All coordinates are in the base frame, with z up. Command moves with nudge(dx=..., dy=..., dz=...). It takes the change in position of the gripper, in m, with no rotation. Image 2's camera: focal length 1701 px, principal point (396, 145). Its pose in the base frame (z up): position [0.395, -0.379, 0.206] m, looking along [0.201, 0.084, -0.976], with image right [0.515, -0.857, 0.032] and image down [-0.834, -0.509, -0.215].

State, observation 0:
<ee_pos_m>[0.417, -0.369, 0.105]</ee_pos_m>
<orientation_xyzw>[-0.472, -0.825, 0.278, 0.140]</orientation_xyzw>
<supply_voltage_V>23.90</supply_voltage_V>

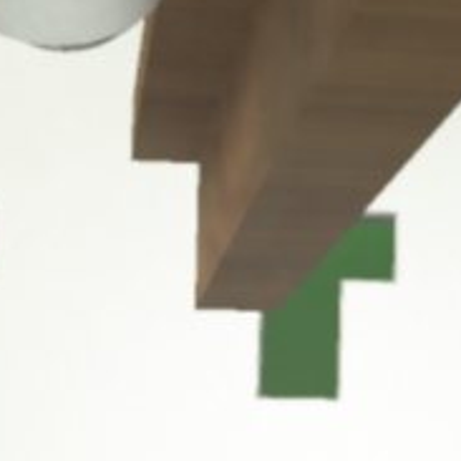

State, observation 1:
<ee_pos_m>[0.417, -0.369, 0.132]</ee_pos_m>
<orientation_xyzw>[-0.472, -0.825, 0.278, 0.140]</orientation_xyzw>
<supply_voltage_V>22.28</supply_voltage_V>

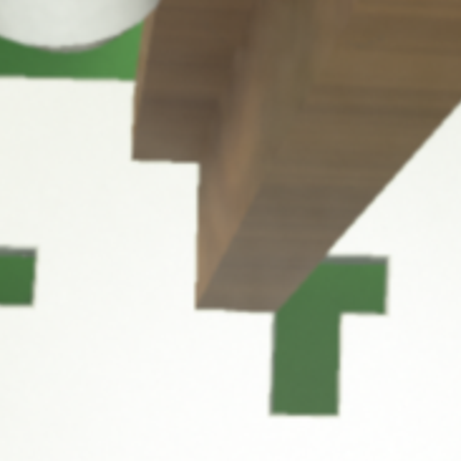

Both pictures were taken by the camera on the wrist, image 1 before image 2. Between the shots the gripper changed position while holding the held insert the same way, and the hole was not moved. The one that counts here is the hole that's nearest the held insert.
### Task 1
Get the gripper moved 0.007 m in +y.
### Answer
nudge(dx=0.000, dy=0.007, dz=0.000)
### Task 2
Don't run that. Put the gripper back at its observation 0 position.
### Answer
nudge(dx=0.000, dy=0.000, dz=-0.027)
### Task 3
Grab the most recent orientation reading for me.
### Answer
[-0.472, -0.825, 0.278, 0.140]
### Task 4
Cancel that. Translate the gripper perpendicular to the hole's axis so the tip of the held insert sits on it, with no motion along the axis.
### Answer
nudge(dx=-0.001, dy=-0.006, dz=0.000)
